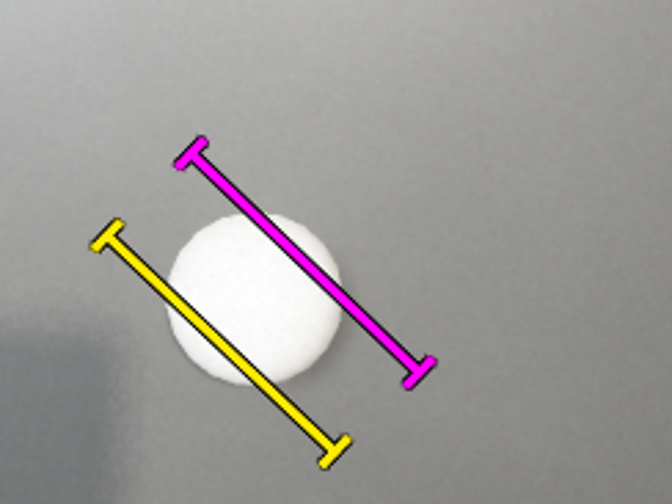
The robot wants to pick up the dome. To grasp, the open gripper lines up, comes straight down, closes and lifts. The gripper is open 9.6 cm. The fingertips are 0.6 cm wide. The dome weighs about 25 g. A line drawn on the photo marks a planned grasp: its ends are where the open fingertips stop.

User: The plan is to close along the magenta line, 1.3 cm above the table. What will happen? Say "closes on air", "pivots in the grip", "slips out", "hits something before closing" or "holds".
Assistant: slips out
